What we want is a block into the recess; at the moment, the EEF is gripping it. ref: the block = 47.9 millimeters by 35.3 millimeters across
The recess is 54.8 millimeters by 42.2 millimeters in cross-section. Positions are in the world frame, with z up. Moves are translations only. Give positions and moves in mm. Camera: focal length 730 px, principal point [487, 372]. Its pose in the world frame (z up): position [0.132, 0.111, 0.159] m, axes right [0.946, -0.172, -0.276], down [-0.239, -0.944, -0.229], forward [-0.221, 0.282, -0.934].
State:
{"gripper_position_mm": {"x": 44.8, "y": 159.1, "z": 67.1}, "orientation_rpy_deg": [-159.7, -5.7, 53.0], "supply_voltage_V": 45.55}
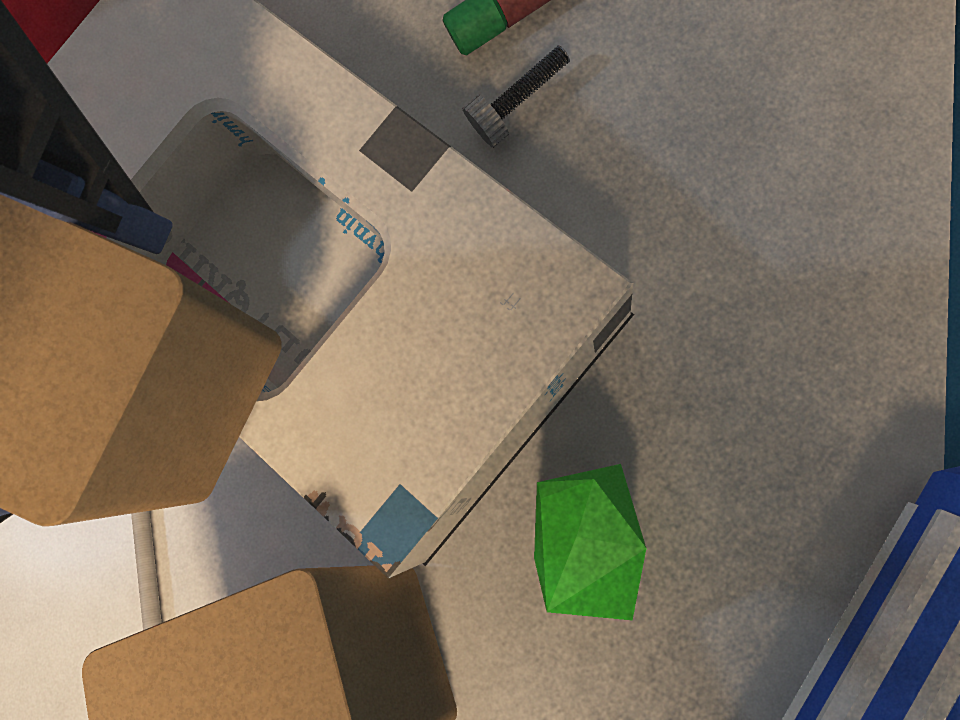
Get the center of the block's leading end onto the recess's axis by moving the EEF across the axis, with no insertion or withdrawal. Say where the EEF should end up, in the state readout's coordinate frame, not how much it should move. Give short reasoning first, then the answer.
Now at {"x": 44.8, "y": 159.1, "z": 67.1}
Move by {"x": 17.5, "y": 24.9, "z": 1.3}
x: 44.8 + 17.5 = 62.3
y: 159.1 + 24.9 = 184.0
z: 67.1 + 1.3 = 68.4
So: {"x": 62.3, "y": 184.0, "z": 68.4}

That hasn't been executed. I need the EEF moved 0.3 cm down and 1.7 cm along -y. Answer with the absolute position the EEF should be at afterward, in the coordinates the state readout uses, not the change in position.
{"x": 44.8, "y": 142.1, "z": 64.1}
